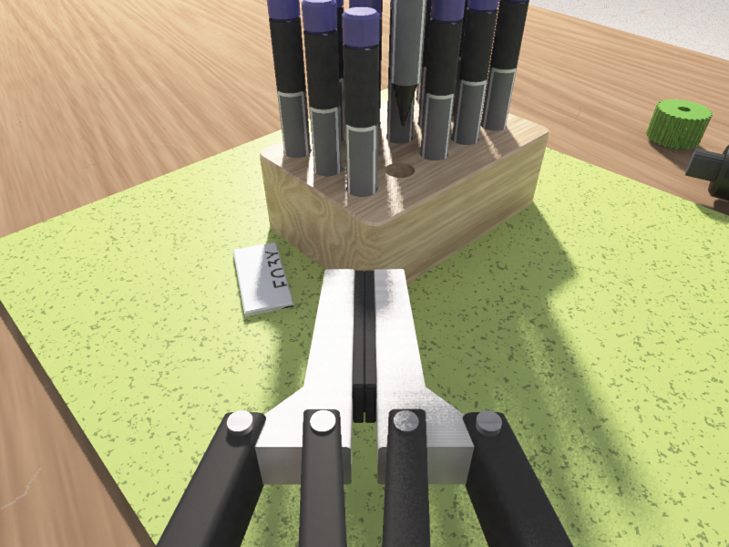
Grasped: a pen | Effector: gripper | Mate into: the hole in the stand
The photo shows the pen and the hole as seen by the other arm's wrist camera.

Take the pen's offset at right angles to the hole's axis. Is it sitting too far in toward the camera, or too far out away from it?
Too far out away from it
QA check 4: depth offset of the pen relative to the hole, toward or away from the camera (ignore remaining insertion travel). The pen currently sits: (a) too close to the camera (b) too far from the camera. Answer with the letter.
b
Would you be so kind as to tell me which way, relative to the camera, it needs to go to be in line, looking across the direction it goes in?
Toward the camera
